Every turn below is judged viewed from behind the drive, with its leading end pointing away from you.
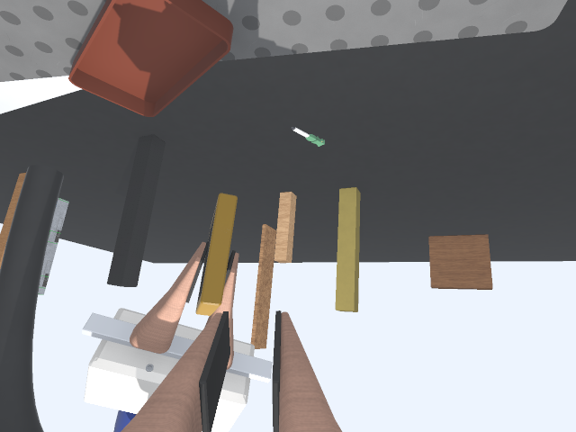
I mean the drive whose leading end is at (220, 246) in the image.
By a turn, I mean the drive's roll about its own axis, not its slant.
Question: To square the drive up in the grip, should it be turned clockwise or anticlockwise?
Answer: anticlockwise

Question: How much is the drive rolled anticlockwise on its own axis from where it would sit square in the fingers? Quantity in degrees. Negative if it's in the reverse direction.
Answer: -9.1
